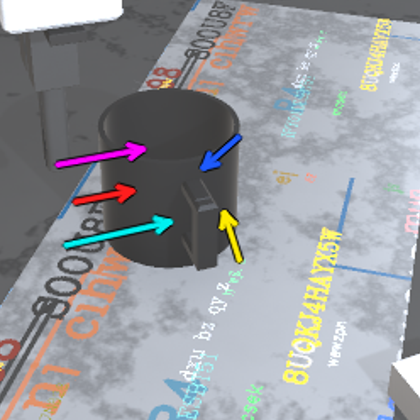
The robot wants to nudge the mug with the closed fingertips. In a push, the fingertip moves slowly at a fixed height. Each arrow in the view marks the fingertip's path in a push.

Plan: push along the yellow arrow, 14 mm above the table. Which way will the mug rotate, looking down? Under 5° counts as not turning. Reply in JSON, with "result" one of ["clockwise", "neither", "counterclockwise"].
{"result": "counterclockwise"}
